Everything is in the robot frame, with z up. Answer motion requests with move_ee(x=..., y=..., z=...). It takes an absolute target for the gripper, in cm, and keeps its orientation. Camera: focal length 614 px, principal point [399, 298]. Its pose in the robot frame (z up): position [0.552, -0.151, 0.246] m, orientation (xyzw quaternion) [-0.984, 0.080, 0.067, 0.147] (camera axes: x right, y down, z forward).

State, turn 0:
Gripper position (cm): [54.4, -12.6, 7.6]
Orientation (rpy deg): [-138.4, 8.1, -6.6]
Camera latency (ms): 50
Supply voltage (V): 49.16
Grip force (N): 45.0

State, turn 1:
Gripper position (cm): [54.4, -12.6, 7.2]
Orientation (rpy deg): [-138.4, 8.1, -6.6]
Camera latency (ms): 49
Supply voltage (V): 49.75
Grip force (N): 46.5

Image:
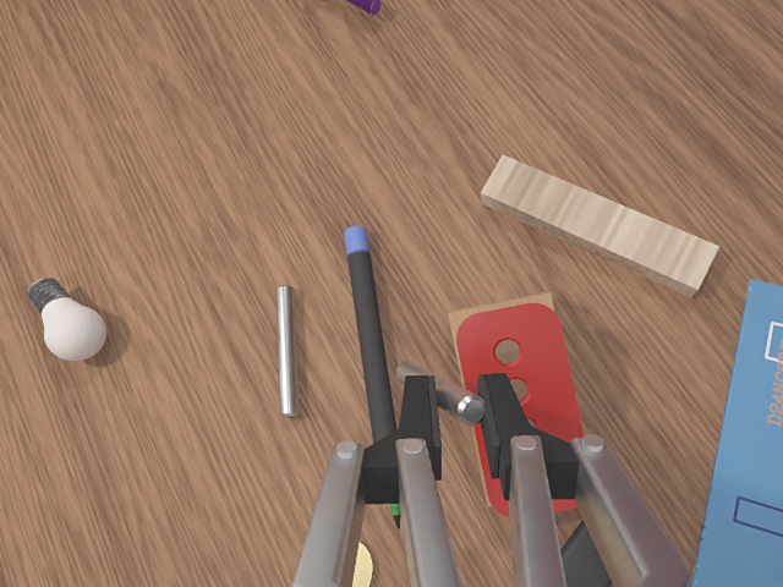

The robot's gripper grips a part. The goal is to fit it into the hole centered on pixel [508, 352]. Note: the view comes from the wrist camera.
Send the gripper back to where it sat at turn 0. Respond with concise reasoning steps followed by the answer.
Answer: Now at [54.4, -12.6, 7.2]
Move by [0.0, 0.0, 0.4]
x: 54.4 + 0.0 = 54.4
y: -12.6 + 0.0 = -12.6
z: 7.2 + 0.4 = 7.6
Answer: move_ee(x=54.4, y=-12.6, z=7.6)
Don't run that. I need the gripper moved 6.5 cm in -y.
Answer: move_ee(x=54.4, y=-19.1, z=7.2)
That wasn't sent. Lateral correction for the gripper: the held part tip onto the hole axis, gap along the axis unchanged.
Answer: move_ee(x=57.9, y=-12.6, z=7.2)
